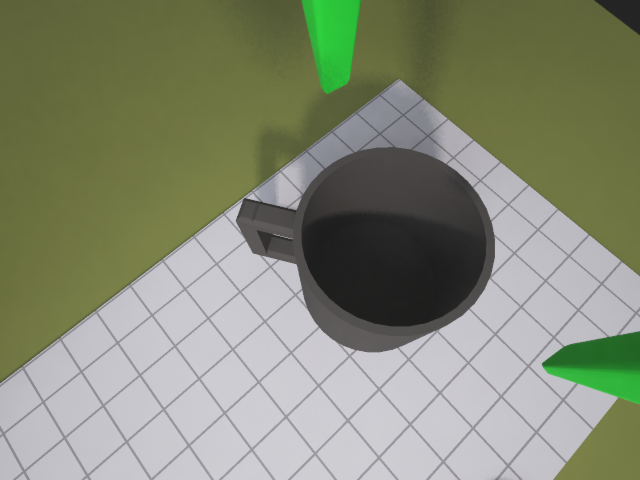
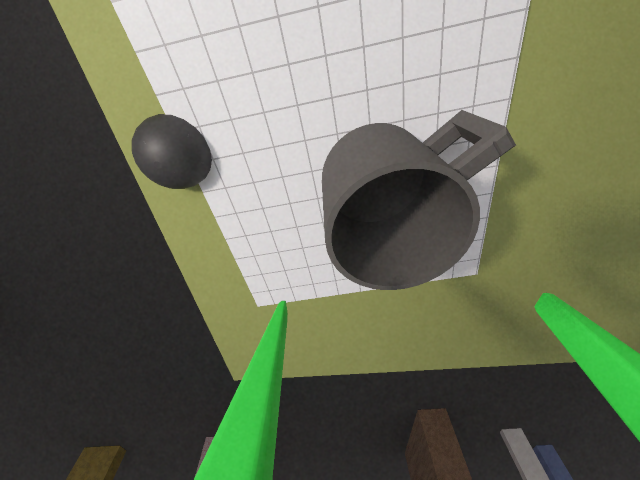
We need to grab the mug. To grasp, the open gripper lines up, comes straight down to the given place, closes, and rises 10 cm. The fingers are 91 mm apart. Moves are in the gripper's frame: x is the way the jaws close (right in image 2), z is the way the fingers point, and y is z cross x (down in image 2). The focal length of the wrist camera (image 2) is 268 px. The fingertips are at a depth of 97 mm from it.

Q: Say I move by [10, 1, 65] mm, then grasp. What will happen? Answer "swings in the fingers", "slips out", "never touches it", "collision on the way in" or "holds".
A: holds

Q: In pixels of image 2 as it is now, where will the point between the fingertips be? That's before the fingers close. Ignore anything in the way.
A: [395, 216]

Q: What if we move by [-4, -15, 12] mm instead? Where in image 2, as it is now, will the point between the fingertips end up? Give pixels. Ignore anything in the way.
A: [398, 251]
